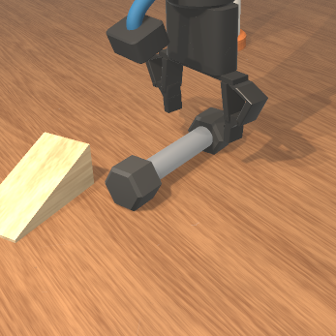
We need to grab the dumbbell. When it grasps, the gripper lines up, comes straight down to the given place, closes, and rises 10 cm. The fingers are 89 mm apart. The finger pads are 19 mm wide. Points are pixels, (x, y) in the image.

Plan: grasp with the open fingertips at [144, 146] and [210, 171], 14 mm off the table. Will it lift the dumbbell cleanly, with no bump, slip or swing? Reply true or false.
true
